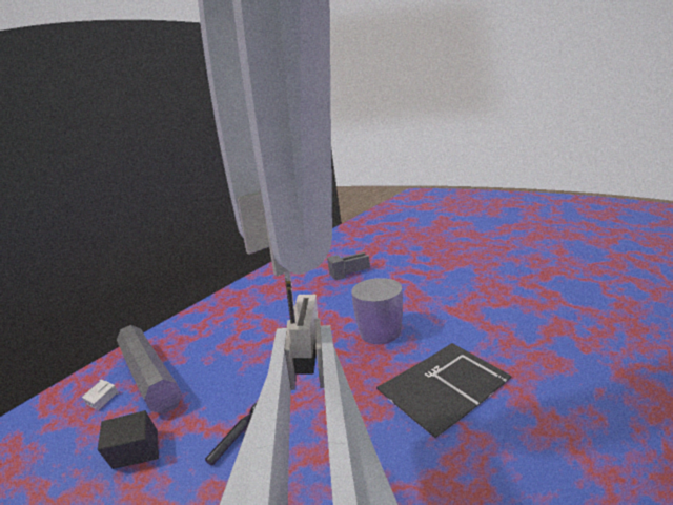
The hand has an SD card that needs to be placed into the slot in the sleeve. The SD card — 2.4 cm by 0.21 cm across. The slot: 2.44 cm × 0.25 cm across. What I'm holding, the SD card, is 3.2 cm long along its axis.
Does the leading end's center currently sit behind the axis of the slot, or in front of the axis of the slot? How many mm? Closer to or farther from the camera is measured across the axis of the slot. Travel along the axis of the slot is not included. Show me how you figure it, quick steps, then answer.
Leading end at [292, 308], slot at [303, 310]
Gap along the axis ≈ 2.8 mm
Pushed straight in, it lands at [292, 314]
Its miss has a component of 2.9 px toward the viewer
Scale that way ≈ 1.16 px/mm
Offset = 2.9 / 1.16 = 2.5 mm
Final answer: 2.5 mm in front
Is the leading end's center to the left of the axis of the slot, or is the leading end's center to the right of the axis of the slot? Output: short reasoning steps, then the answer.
Leading end at [292, 308], slot at [303, 310]
Gap along the axis ≈ 2.8 mm
Pushed straight in, it lands at [292, 314]
Its miss has a component of 10.9 px to the left
Scale that way ≈ 2.35 px/mm
Offset = 10.9 / 2.35 = 4.6 mm
Final answer: Left
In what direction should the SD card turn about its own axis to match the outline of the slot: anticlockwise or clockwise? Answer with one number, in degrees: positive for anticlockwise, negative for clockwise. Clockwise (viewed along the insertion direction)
-11
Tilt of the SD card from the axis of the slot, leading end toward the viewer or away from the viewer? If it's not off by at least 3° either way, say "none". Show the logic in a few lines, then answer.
Leading end at [292, 308]
10 mm back along its center line: [289, 287]
If it were straight, that would be at [289, 287]
The difference has a component of 0.1 px toward the viewer
At about 1.06 px/mm, that's 0.1 / 1.06 = 0.1 mm
Its tail end leans asin(0.1 / 10) = 1° that way, so its leading end points away from the viewer
Final answer: none
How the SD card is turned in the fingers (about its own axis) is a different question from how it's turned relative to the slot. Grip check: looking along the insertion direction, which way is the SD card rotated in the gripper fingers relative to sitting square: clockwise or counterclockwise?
Clockwise
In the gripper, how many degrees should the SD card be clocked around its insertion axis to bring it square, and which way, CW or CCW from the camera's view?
30° CCW
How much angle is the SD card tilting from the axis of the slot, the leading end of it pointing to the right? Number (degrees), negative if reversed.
0
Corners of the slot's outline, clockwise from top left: [303, 297], [309, 297], [302, 325], [296, 325]
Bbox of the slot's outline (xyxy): [296, 297, 309, 325]
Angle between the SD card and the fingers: 7°
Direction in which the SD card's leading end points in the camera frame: [0.05, 0.93, 0.35]
